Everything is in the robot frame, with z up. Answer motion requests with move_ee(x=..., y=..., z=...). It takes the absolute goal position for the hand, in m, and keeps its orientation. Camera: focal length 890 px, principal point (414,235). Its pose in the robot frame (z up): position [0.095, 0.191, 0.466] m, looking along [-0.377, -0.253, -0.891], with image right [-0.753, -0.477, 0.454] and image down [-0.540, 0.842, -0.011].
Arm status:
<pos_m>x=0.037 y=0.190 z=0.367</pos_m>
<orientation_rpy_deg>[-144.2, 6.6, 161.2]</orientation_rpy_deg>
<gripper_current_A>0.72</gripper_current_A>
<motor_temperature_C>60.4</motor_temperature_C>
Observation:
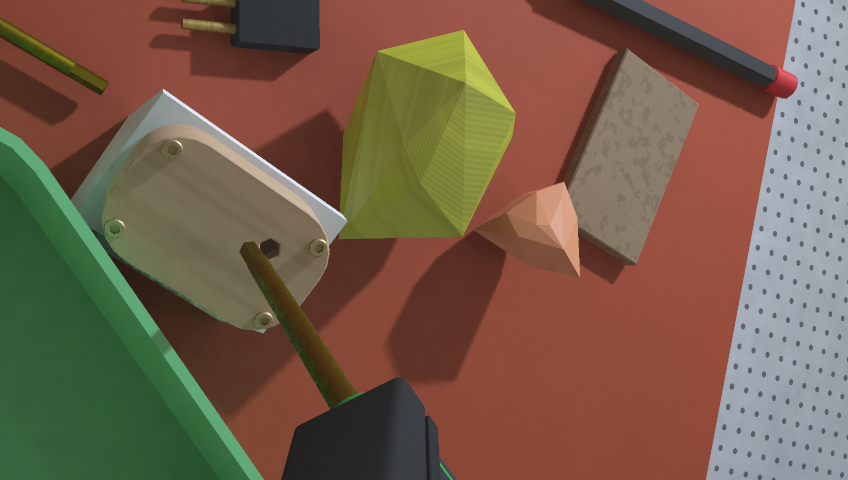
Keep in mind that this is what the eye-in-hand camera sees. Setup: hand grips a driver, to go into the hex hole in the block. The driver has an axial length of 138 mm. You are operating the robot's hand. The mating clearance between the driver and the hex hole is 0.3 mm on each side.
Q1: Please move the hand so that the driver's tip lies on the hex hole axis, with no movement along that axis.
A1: move_ee(x=0.032, y=0.189, z=0.368)
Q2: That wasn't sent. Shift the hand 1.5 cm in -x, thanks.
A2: move_ee(x=0.022, y=0.190, z=0.367)
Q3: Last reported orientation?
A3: [-144.2, 6.6, 161.2]
